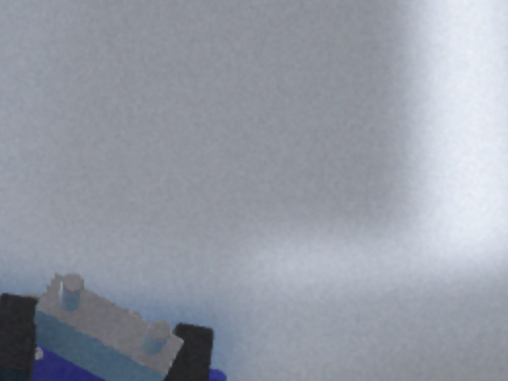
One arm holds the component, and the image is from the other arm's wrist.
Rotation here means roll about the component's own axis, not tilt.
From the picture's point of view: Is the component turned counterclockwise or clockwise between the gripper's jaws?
clockwise
